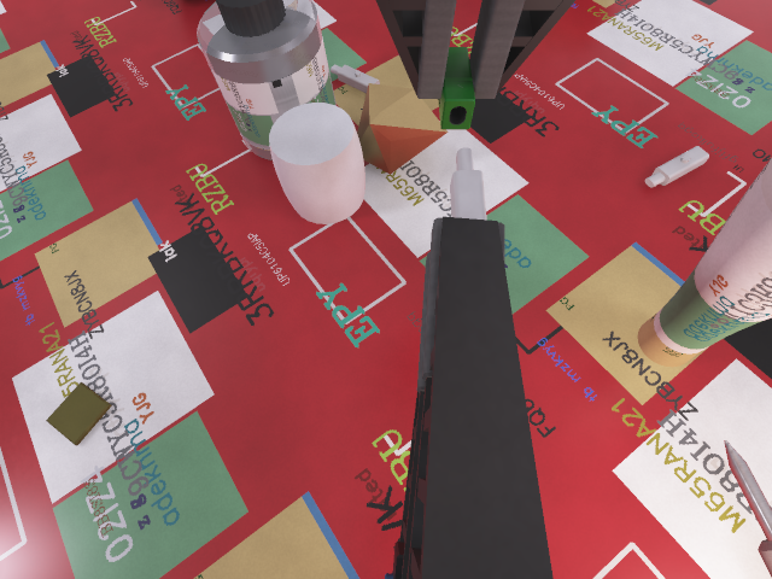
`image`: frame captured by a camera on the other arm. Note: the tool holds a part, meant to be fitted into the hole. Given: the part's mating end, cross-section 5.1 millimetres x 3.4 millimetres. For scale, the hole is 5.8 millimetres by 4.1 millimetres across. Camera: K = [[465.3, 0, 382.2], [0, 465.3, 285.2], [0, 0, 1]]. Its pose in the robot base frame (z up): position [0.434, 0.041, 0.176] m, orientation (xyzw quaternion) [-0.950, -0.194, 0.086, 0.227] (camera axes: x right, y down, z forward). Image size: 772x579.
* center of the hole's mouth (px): (457, 115)
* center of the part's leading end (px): (463, 154)
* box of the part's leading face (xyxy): [455, 147, 472, 160]
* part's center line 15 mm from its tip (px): (468, 214)
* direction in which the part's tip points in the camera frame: [-0.01, -0.95, 0.32]
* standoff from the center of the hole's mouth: 24.1 mm
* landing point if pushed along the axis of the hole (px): (455, 84)
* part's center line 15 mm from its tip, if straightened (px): (470, 206)
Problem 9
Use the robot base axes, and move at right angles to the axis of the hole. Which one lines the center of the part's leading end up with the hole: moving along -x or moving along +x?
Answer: +x
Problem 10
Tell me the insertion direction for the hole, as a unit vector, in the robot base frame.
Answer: [-0.41, 0.91, -0.04]
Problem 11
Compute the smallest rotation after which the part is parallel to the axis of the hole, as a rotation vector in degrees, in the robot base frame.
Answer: [-10, -5, 1]
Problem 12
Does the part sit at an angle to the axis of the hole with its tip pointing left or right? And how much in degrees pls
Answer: right, 2°
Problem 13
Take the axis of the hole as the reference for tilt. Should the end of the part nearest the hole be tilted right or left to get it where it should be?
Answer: left
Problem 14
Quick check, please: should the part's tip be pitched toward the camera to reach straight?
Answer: No
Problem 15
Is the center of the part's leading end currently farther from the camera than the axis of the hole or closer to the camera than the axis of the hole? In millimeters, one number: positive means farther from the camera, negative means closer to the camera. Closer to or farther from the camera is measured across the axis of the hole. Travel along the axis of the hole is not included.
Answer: -9.8
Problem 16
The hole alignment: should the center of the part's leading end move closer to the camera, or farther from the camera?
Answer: farther
